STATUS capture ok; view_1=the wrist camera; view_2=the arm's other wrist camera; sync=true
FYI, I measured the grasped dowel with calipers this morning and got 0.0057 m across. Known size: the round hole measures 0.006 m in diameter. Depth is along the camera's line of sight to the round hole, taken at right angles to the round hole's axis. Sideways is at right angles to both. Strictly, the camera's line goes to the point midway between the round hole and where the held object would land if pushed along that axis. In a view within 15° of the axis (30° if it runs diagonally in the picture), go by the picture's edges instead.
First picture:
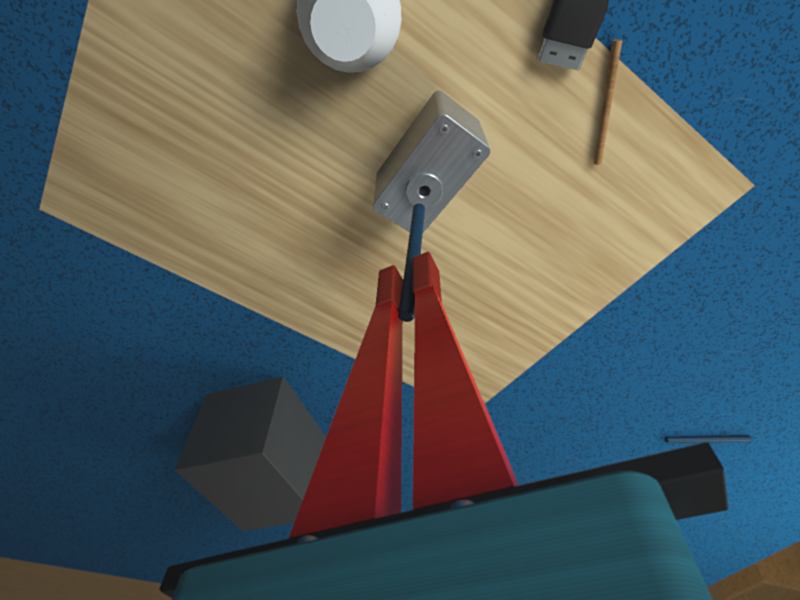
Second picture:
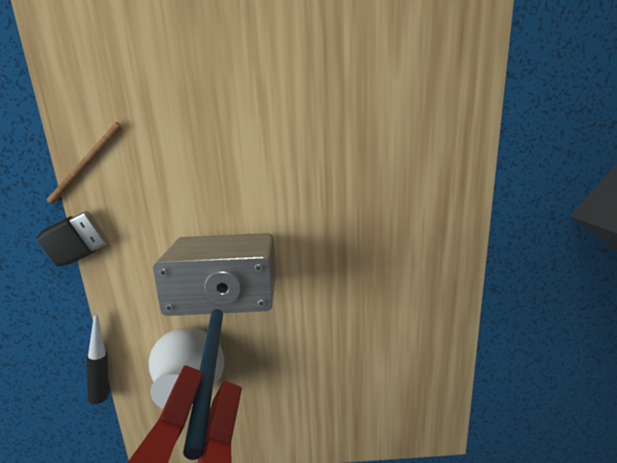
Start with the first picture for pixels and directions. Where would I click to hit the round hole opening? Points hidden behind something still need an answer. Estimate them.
(424, 191)
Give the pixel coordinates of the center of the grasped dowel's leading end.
(419, 208)
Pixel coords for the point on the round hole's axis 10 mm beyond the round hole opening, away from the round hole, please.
(425, 200)
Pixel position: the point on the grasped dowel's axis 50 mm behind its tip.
(411, 276)
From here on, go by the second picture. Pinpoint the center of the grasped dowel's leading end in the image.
(217, 313)
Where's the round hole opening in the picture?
(222, 288)
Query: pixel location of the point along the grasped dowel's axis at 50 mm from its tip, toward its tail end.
(203, 393)
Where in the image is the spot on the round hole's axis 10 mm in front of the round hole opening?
(218, 297)
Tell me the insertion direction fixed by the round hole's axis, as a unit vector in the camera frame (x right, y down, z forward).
[-0.03, -0.30, 0.95]
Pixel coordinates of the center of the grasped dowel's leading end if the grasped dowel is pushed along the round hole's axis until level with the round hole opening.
(224, 294)
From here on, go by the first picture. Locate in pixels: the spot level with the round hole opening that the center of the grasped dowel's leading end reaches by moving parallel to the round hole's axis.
(418, 189)
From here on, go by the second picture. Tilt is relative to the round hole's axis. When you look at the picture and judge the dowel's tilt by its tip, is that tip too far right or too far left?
The tip is too far left.
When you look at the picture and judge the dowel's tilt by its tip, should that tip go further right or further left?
The tip should go further right.
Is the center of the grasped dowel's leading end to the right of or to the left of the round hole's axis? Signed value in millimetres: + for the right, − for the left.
2.2
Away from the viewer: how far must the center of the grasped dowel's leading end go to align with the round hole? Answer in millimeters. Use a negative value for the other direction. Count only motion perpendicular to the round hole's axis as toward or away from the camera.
-2.5
